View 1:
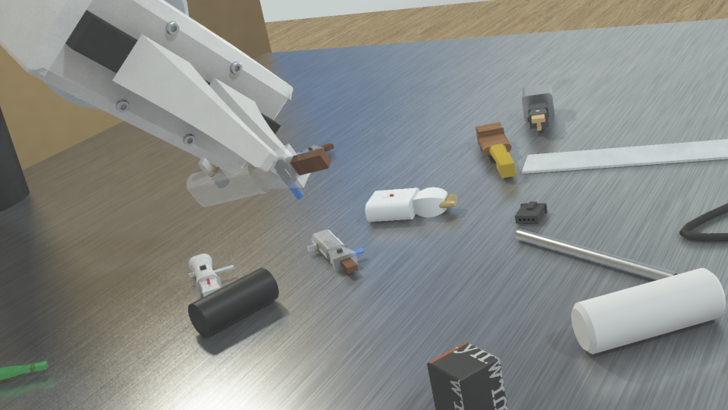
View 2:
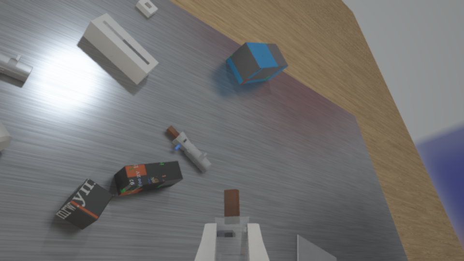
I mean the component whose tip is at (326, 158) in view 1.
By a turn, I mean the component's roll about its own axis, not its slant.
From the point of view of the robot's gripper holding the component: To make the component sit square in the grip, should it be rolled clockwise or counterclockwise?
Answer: Clockwise
